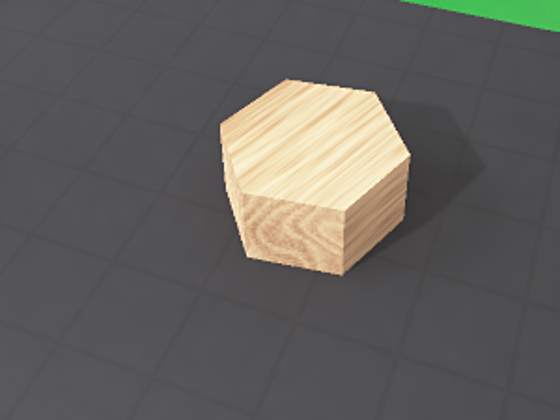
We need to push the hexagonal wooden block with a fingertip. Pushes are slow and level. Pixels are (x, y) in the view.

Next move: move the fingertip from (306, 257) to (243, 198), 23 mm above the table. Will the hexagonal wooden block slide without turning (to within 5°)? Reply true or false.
false
